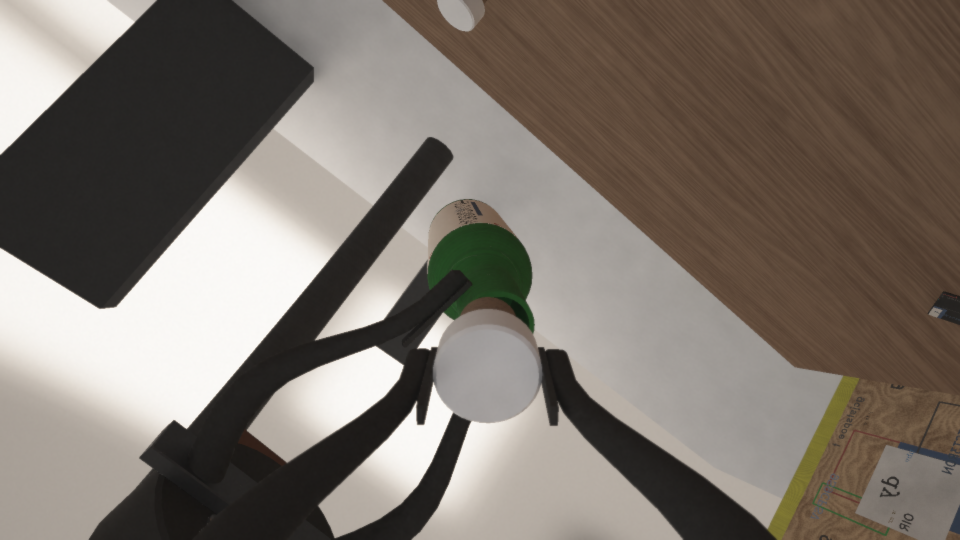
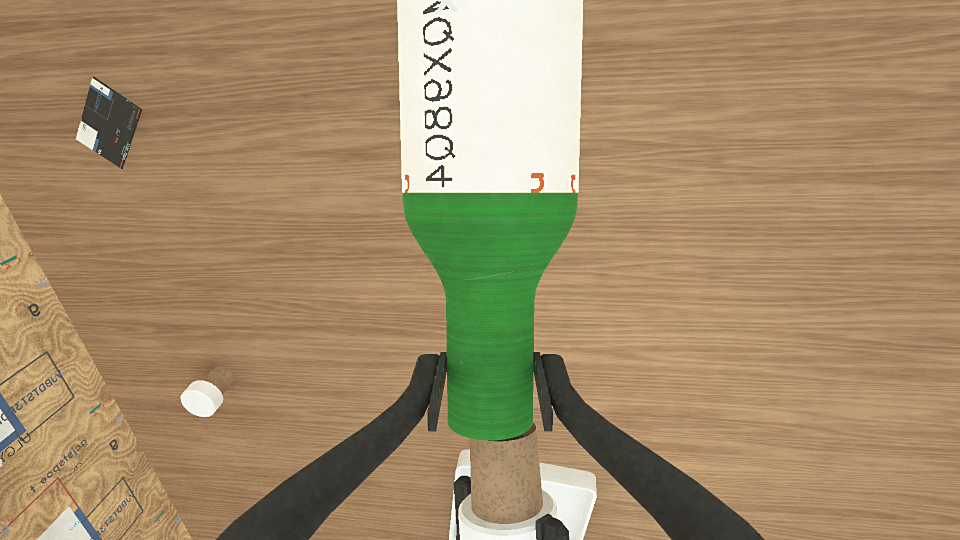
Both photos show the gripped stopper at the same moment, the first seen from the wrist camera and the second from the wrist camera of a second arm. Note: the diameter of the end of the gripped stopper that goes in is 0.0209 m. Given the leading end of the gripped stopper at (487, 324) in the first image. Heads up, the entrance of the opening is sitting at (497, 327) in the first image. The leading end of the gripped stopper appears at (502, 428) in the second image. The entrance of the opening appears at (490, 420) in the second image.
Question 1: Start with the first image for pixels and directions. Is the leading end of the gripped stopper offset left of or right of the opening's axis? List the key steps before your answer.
Tip at (487, 324), opening at (497, 327)
Gap along the axis ≈ 1.8 mm
Pushed straight in, it lands at (487, 322)
Its miss has a component of 8.8 px left
Scale that way ≈ 2.96 px/mm
Offset = 8.8 / 2.96 = 3.0 mm
Answer: Left
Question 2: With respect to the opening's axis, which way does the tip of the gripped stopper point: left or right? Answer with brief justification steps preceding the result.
Tip at (487, 324)
30 mm back along its center line: (487, 365)
If it were straight, that would be at (499, 364)
The difference has a component of 11.8 px left
At about 3.6 px/mm, that's 11.8 / 3.6 = 3.3 mm
Its back end leans asin(3.3 / 30) = 6° that way, so its tip points right
Answer: Right
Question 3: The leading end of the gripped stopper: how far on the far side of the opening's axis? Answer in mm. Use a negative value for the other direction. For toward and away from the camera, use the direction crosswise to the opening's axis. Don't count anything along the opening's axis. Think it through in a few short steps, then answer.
The first image: tip at (487, 324), opening at (497, 327)
The second image: tip at (502, 428), opening at (490, 420)
Let g be the gap along the axis, d the offset away from the first image's camera, and s the offset to the right in the first image
s ≈ -3.0 mm
In the first image it looks -1.8 mm out along the axis: 0.39 g + 0.92 d + 0.02 s = -1.8
In the second image it looks 2.3 mm out along the axis: 0.91 g + 0.18 d - 0.38 s = 2.3
Solving: g = 1.8 mm, d = -2.7 mm
Answer: -2.7
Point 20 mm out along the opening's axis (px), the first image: (506, 351)
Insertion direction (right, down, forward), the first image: [-0.11, -0.26, 0.96]
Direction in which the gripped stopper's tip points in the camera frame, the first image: [0.00, -0.28, 0.96]
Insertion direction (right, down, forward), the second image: [0.00, -0.99, -0.15]
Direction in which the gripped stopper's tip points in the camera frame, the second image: [-0.06, -1.00, -0.06]
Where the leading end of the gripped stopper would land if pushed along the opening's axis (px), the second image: (502, 422)
